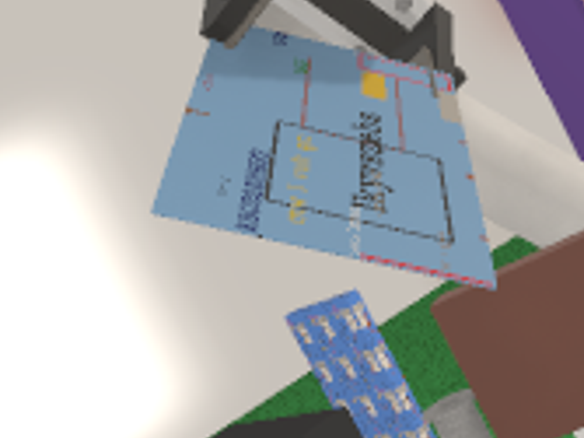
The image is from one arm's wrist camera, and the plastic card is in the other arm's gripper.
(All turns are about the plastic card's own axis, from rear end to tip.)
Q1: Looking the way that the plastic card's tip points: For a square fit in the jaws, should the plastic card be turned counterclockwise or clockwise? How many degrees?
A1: 23 degrees counterclockwise
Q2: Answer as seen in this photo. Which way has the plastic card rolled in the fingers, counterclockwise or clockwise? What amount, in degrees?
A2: 23 degrees counterclockwise
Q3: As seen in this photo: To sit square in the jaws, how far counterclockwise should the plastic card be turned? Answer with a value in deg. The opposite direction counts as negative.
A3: -23
